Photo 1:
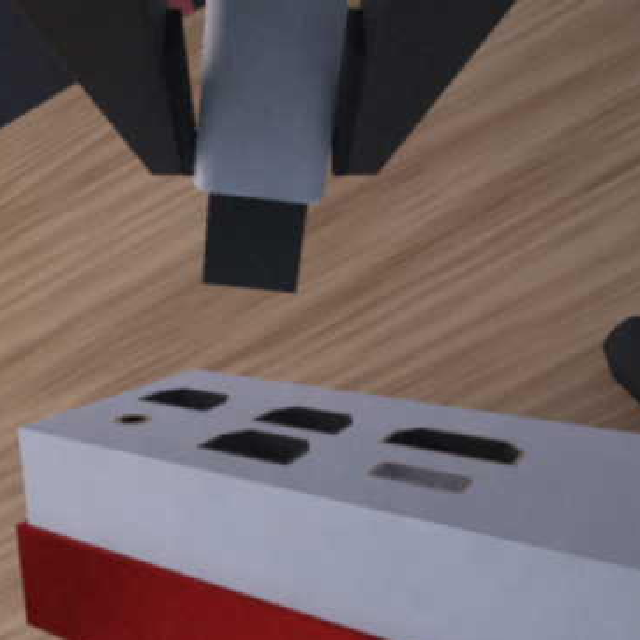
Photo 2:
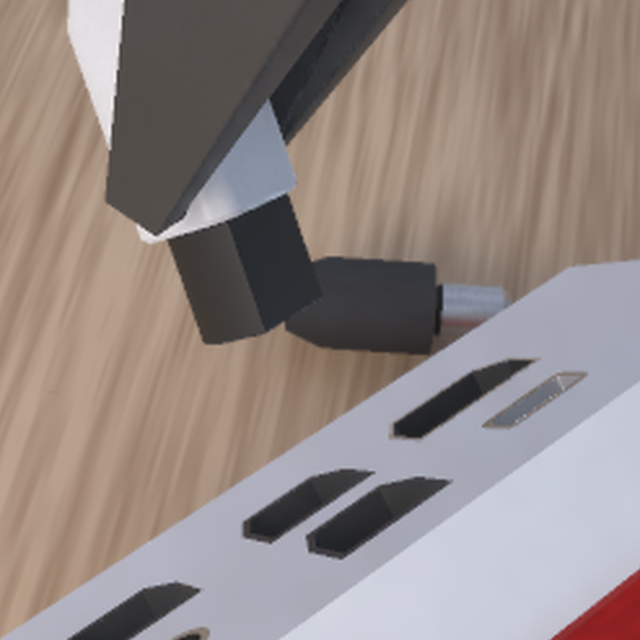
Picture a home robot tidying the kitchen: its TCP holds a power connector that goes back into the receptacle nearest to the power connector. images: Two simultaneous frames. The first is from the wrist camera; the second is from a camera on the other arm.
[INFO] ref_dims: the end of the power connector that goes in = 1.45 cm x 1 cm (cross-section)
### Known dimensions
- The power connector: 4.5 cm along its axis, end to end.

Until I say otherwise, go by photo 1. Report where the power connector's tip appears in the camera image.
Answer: (249, 283)
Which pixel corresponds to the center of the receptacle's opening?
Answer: (259, 444)
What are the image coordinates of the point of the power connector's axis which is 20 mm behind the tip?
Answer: (263, 148)
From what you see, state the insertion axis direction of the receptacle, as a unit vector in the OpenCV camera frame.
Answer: [0.00, 0.95, 0.30]
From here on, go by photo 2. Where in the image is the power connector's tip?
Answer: (260, 324)
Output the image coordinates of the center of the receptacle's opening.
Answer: (370, 514)
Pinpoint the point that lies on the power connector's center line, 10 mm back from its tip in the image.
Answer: (232, 243)
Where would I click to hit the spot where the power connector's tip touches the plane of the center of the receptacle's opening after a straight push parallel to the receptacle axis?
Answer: (357, 523)
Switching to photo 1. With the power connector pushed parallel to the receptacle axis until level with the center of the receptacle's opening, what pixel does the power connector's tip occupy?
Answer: (250, 442)
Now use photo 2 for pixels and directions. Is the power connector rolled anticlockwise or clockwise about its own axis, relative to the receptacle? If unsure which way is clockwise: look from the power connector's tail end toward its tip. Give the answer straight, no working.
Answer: anticlockwise
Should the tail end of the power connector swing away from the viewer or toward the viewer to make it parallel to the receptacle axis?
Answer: toward
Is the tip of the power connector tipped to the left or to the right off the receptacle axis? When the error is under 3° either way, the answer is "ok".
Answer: left
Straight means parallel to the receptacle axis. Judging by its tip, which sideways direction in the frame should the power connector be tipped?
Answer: Right
